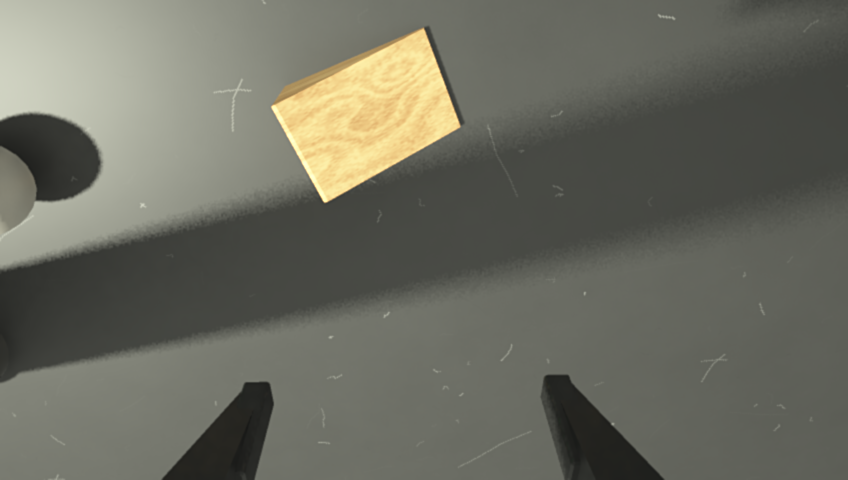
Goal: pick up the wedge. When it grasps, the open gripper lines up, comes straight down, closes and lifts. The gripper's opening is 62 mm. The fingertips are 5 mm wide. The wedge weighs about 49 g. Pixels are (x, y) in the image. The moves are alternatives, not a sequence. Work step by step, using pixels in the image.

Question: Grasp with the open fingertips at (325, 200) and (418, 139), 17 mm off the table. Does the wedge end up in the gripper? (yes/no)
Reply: Way in: clear.
The fingers overlap it by 13 mm from their tips.
They meet a corner or a slope.
That's too steep for friction to hold.
Answer: no

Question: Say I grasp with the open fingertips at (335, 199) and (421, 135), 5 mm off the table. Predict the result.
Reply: Way in: a finger hits the wedge at (419, 134).
Answer: A finger hits the wedge on the way in.
